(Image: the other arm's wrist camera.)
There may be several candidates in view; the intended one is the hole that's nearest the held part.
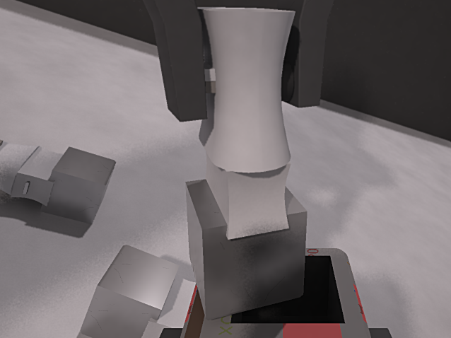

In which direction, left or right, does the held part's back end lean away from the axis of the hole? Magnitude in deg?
Right, 1°
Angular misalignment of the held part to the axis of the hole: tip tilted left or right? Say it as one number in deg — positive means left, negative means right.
1
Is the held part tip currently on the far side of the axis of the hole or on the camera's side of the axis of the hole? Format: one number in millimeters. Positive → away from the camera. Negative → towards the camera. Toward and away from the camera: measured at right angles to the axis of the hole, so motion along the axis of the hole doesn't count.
0.9
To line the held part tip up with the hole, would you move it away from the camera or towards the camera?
Towards
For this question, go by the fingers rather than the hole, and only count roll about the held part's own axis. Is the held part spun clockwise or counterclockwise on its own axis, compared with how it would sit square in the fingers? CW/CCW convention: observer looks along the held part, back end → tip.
Clockwise
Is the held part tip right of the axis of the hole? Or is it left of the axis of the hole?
Left
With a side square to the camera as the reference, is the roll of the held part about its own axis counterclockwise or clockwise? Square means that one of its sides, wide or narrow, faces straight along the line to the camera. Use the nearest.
Counterclockwise
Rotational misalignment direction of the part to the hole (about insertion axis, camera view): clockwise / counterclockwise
counterclockwise
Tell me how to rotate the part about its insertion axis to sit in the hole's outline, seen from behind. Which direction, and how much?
Clockwise, 20 degrees
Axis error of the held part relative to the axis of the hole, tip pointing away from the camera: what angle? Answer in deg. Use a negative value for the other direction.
1
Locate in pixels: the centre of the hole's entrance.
(286, 285)
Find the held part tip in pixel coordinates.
(242, 278)
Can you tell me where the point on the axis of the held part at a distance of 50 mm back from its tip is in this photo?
(241, 132)
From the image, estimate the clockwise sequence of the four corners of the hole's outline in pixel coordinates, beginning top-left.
(240, 255), (330, 255), (345, 323), (230, 323)
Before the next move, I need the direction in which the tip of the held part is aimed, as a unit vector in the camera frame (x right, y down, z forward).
[-0.02, 0.95, 0.30]
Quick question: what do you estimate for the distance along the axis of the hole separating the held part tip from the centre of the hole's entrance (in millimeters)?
2.4 mm
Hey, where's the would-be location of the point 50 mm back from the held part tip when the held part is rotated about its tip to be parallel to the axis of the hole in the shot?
(238, 131)
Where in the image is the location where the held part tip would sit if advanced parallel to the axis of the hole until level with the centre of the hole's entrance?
(242, 284)
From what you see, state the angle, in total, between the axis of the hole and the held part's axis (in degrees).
2°
